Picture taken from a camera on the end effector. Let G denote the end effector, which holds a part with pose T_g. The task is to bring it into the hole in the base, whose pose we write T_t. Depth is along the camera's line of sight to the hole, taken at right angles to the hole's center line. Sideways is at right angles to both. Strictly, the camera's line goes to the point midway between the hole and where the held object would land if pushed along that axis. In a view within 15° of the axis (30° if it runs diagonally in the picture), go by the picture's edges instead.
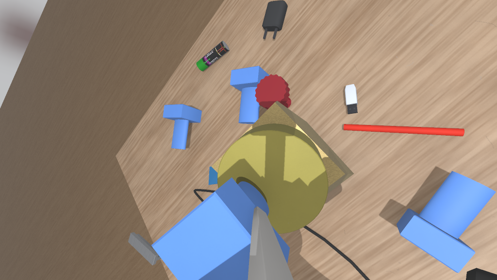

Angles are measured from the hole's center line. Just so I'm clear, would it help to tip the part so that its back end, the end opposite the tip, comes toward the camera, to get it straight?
No
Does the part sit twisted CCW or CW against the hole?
It sits twisted 3° CW.
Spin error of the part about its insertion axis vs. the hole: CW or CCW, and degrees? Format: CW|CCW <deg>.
CW 3
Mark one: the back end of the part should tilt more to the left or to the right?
right
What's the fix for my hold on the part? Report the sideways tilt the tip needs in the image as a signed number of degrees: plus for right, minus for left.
-5°
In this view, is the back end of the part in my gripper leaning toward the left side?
Yes
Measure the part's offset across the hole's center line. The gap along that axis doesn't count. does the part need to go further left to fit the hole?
yes
